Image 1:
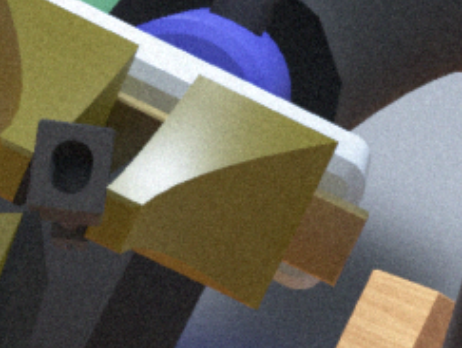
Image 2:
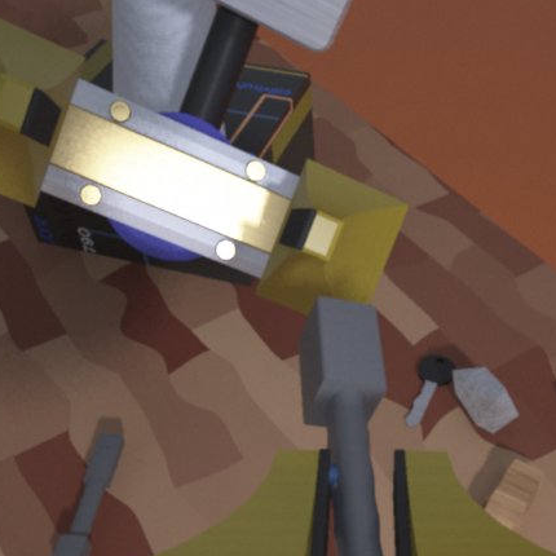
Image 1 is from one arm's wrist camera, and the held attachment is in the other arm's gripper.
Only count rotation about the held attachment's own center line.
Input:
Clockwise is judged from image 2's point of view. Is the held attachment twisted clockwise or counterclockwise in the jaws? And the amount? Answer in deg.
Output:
Clockwise, 19°
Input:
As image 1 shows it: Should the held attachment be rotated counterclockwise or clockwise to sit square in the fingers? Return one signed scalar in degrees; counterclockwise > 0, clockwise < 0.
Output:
-19
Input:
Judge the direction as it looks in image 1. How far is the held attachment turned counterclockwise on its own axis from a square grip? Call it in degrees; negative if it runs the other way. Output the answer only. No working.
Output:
19
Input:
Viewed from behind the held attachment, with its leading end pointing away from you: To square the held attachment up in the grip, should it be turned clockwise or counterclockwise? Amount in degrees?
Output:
Counterclockwise, 19°
